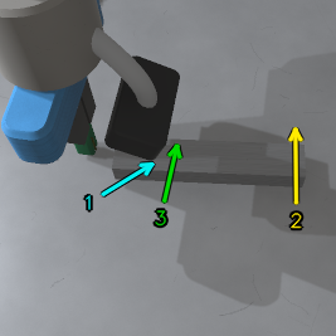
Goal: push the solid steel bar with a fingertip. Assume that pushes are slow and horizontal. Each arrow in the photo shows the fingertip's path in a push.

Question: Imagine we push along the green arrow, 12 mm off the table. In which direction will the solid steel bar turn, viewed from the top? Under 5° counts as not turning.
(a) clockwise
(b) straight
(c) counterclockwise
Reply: a

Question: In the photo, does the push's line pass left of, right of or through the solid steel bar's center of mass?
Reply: Left of it

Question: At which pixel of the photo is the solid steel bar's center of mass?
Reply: (209, 161)

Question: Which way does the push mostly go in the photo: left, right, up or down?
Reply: up

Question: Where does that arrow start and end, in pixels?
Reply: From (164, 201) to (177, 146)
